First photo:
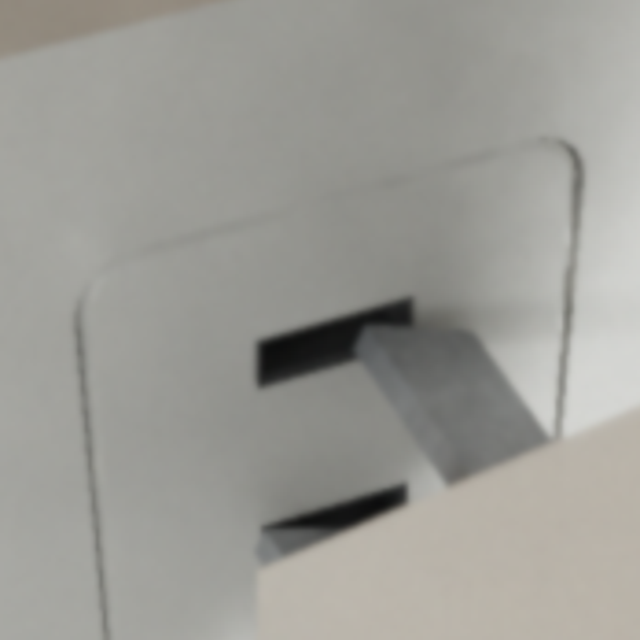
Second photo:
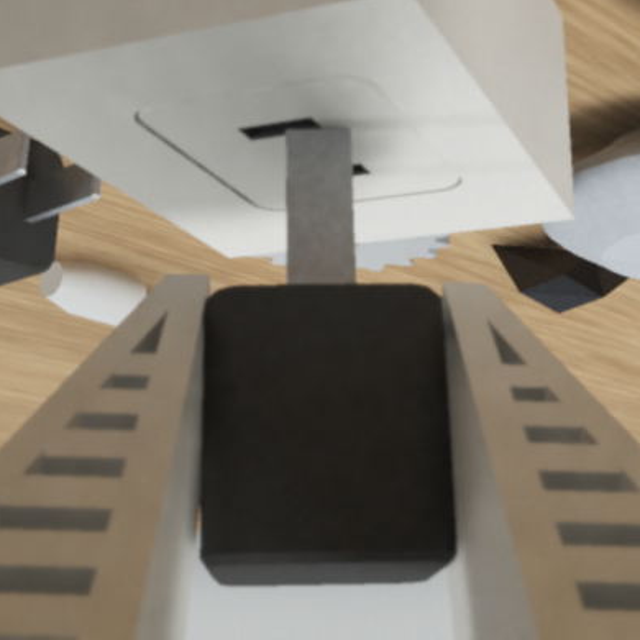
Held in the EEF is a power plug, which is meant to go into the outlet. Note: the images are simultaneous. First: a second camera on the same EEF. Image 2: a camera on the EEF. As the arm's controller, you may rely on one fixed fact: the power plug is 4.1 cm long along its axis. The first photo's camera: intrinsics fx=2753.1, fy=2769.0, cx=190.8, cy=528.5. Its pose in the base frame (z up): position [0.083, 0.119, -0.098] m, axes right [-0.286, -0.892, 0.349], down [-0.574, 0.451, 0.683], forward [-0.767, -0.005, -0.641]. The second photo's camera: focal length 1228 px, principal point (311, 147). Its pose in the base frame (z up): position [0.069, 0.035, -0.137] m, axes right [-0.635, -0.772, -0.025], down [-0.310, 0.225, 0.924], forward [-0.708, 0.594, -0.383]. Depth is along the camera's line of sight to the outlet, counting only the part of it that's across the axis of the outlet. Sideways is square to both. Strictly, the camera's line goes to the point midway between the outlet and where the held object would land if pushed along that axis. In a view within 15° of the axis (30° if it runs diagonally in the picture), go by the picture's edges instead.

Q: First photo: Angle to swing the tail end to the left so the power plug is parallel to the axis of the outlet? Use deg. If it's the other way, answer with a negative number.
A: 3
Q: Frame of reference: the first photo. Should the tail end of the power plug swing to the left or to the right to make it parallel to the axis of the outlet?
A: Left
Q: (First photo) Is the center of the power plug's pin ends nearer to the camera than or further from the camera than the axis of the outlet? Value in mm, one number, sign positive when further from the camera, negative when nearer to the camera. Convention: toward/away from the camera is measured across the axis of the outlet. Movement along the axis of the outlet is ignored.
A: 0.4
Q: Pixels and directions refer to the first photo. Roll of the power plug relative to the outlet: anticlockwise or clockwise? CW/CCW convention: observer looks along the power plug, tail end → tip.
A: Clockwise
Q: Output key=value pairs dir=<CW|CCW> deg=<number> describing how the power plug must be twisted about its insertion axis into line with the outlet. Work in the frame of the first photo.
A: dir=CCW deg=25
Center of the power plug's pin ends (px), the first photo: (358, 437)
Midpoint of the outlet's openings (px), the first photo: (335, 437)
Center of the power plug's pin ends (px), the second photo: (316, 154)
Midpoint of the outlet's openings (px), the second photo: (307, 152)
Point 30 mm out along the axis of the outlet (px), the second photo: (298, 451)
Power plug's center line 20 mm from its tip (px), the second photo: (321, 347)
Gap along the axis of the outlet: 0.4 mm
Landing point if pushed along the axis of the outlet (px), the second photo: (316, 151)
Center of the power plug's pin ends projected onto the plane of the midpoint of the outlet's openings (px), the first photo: (354, 432)
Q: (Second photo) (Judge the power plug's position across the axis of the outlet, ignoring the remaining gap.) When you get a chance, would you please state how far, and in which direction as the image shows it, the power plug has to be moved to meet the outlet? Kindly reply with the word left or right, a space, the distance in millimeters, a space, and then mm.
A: left 1.0 mm
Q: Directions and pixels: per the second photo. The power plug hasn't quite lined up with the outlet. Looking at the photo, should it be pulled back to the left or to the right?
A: It should be pulled back to the left.
